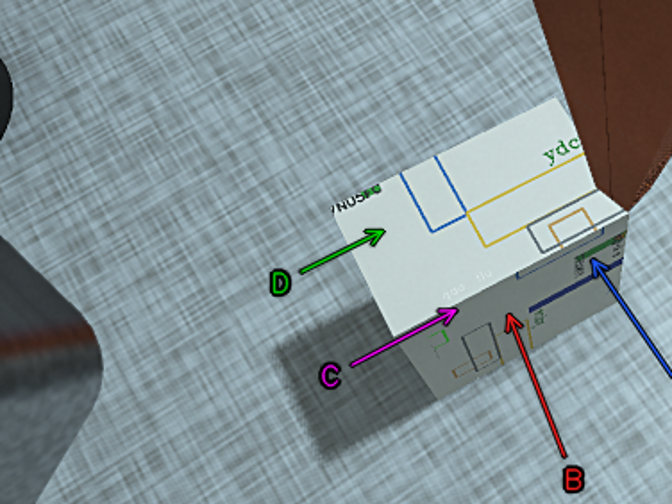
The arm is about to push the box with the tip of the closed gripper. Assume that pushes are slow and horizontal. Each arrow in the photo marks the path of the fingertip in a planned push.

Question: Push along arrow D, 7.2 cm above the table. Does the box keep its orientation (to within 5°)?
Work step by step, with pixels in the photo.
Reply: The push goes from [301, 271] to [382, 231].
In the photo, it goes mostly right.
The center of mass is at [492, 260]. Projected to the push's height, it's at [485, 235].
The push's line passes above the center of mass.
Pushing right, above the center of mass, turns it clockwise.
Answer: No.
